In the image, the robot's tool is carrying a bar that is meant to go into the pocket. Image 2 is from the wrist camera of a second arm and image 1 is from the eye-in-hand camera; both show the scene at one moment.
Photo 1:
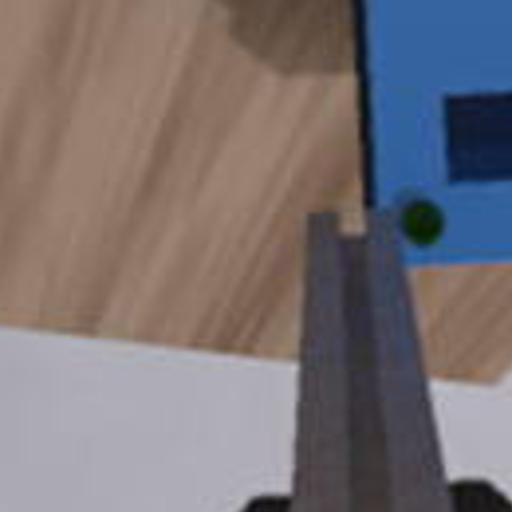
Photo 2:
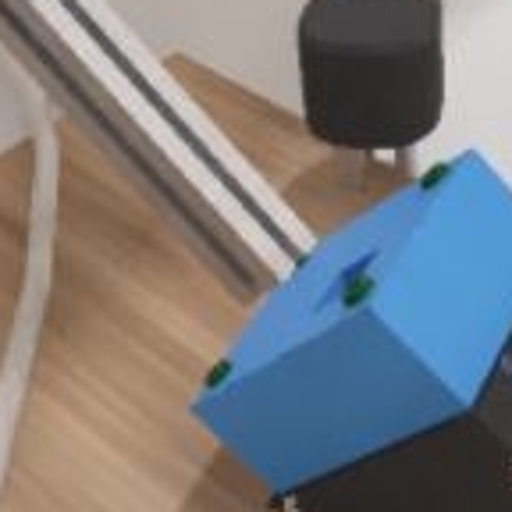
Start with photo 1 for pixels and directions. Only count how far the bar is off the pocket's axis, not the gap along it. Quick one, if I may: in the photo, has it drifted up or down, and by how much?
Down, 11 mm
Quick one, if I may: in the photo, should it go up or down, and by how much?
Up, 11 mm
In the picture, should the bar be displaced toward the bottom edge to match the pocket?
No
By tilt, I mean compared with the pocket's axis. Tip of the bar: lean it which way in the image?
Right
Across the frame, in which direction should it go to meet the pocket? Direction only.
right
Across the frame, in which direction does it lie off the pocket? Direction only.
left
